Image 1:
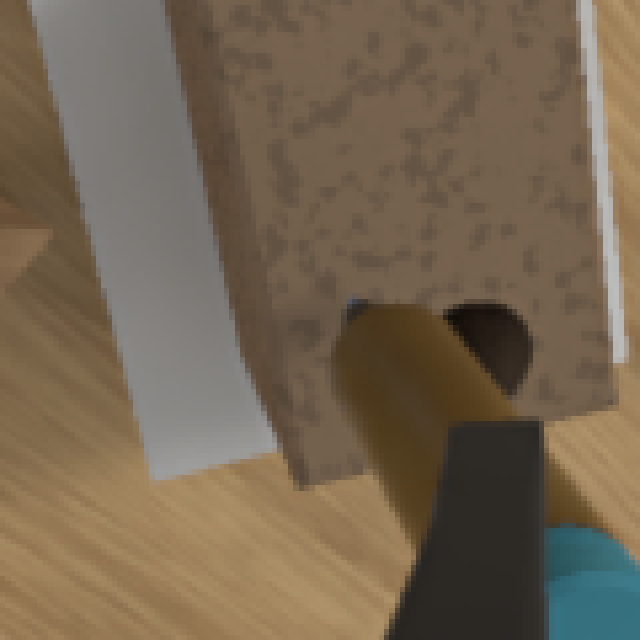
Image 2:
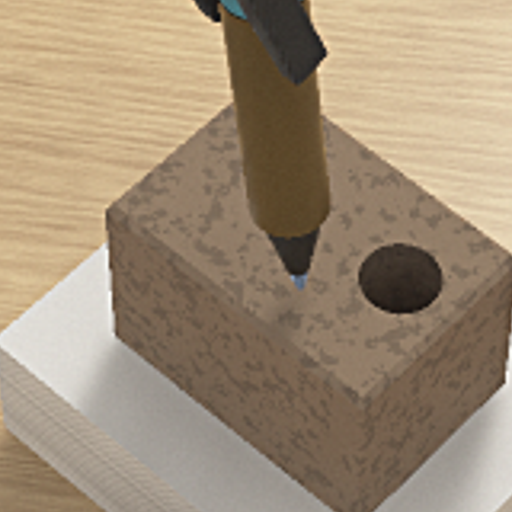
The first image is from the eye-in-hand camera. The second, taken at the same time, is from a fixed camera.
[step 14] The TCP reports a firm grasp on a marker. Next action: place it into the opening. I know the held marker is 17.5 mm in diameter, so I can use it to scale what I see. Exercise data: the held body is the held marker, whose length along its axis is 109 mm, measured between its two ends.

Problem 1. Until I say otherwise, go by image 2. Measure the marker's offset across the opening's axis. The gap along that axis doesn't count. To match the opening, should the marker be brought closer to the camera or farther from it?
Farther

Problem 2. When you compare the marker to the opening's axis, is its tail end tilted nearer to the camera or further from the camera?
Further

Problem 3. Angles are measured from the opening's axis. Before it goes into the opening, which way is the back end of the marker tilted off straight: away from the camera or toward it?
The back end is tilted 2° away from the camera.

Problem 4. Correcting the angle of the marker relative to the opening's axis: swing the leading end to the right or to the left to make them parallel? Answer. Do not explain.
Left

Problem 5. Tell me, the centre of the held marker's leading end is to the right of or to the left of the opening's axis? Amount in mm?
Left, 21.9 mm

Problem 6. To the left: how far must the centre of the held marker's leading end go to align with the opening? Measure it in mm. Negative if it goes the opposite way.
-21.9
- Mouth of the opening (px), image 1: (475, 357)
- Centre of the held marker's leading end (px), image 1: (352, 302)
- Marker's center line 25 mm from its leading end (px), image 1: (388, 356)
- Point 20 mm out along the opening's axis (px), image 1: (515, 412)
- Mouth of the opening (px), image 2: (400, 278)
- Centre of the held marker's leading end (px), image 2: (300, 286)
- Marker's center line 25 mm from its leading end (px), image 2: (291, 217)
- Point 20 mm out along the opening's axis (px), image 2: (404, 227)
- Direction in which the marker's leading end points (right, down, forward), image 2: [0.05, 0.63, 0.78]
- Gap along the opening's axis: 1.4 mm
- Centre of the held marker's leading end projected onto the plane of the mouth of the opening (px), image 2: (300, 290)
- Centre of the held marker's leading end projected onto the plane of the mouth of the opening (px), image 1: (350, 298)

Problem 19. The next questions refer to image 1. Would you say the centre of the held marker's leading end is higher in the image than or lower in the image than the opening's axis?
Higher

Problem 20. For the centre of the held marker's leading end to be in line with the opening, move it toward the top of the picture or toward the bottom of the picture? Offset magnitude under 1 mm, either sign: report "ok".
Down
